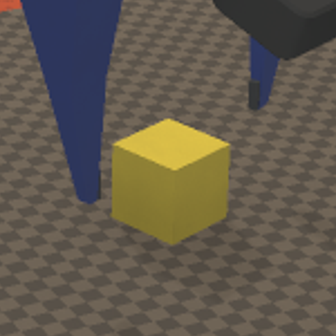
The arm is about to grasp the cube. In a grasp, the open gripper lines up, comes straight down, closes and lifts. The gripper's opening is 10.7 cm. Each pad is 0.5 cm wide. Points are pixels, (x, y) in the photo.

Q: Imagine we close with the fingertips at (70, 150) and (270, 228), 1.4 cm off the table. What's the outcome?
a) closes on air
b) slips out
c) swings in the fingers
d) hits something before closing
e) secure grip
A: e
